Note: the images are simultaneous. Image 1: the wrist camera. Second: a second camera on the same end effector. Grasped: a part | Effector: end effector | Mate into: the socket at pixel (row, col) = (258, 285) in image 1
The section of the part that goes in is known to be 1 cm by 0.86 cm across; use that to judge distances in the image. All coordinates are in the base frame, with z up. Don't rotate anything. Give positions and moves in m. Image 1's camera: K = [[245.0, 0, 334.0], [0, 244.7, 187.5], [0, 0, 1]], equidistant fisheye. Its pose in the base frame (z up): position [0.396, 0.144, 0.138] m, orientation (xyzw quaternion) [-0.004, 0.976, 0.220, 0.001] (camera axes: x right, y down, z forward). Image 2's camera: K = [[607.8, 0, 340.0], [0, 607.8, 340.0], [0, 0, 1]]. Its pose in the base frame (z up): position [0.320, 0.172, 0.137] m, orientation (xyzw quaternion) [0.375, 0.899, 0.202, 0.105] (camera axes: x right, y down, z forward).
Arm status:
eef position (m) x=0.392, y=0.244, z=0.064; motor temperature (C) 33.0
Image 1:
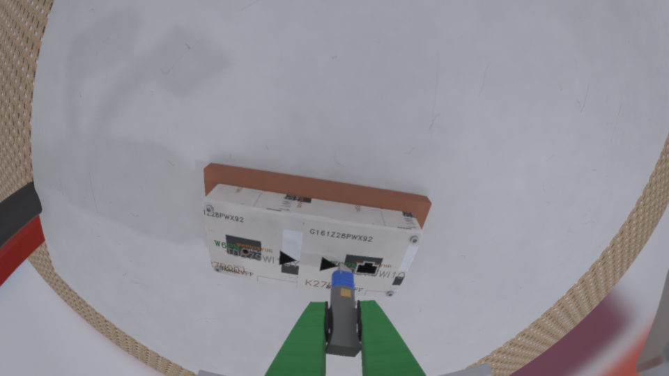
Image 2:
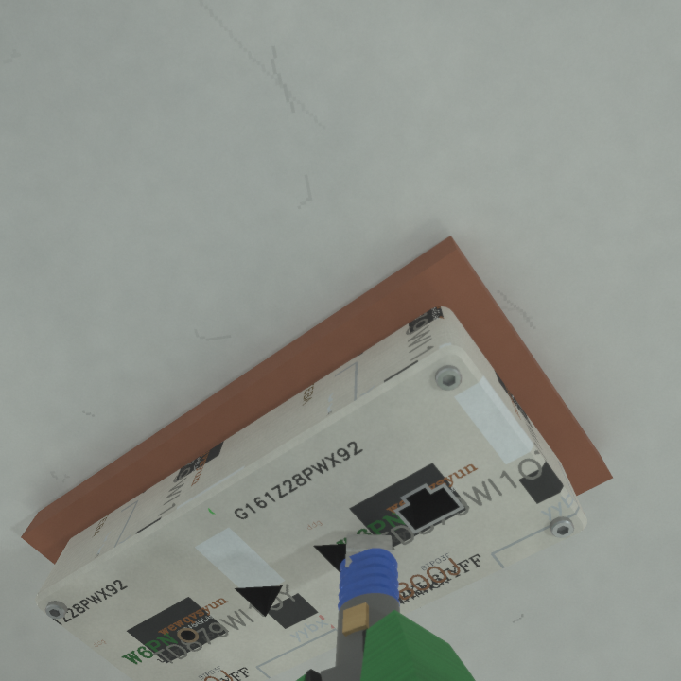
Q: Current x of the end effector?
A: 0.392 m
